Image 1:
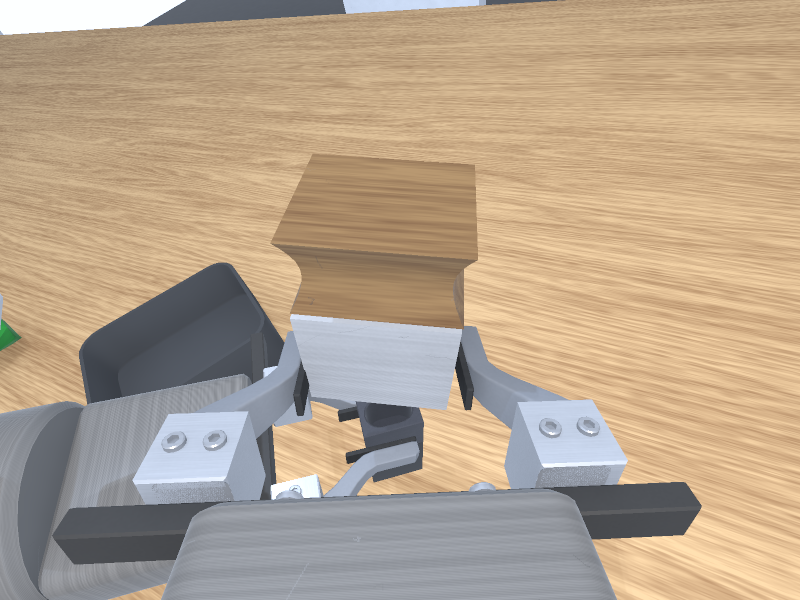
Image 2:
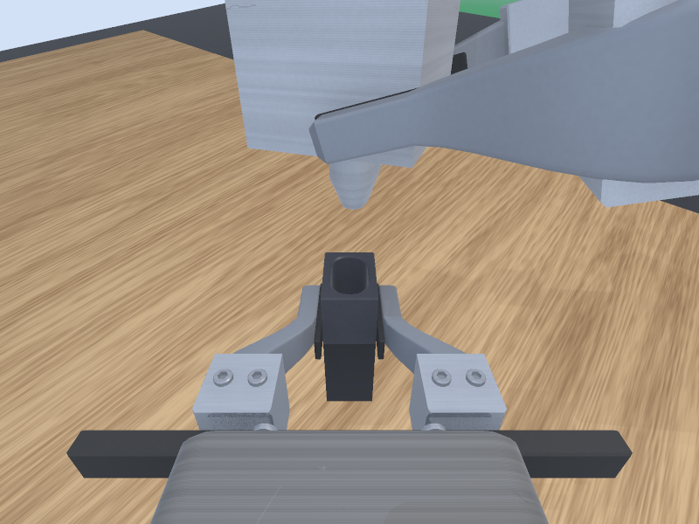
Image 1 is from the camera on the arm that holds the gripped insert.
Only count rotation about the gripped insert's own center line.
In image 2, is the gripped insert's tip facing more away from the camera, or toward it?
away

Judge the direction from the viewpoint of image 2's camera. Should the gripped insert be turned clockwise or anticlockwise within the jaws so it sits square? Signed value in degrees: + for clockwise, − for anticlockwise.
-8

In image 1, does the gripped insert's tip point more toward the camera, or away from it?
away

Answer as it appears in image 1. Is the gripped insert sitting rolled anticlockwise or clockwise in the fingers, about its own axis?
clockwise

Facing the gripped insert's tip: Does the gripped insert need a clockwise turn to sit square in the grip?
yes

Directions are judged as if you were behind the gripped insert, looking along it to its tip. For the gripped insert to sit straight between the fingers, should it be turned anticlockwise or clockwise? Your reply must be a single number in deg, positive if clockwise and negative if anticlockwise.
-8
